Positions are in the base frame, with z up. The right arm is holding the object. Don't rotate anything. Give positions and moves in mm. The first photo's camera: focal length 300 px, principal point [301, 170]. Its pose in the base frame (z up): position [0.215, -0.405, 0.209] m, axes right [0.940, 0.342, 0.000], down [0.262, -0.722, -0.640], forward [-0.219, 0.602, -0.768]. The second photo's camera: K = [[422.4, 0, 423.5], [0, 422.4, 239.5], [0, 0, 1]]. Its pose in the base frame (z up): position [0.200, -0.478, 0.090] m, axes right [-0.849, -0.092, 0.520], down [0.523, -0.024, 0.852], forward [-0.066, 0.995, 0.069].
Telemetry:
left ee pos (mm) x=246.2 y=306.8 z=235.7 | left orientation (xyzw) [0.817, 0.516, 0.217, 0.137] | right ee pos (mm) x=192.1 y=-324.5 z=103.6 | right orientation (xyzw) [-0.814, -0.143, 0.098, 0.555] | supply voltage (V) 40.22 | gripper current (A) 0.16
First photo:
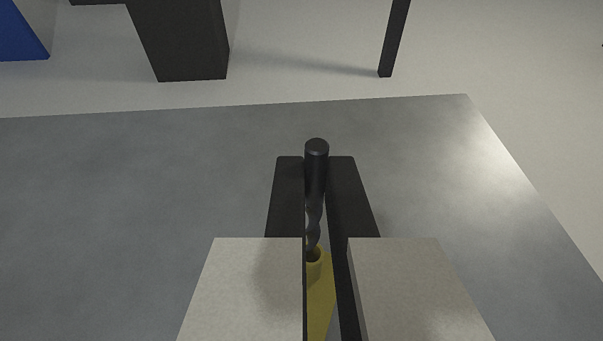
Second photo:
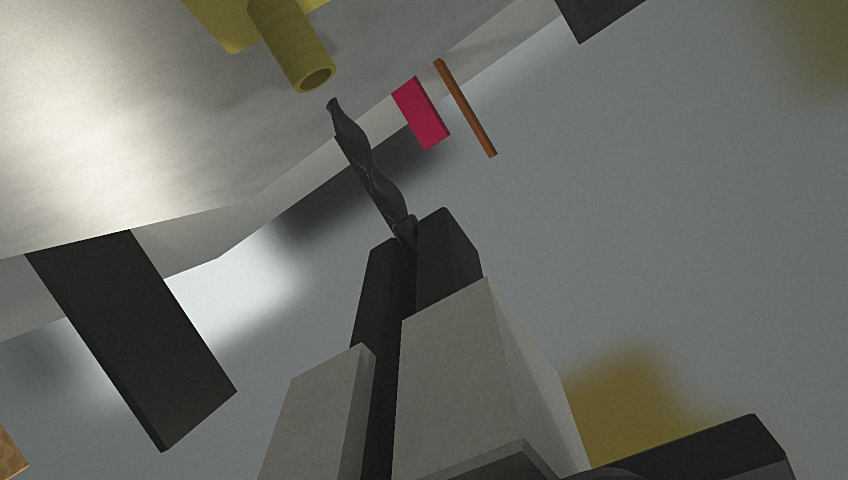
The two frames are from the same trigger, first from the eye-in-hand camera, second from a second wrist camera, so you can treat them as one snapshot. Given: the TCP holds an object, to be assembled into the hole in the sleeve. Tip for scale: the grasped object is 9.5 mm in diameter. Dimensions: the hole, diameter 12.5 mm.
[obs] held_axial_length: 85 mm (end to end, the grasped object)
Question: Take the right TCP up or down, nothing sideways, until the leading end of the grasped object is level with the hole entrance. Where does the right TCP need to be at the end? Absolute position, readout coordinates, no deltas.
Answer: x=192.1 y=-324.5 z=94.0
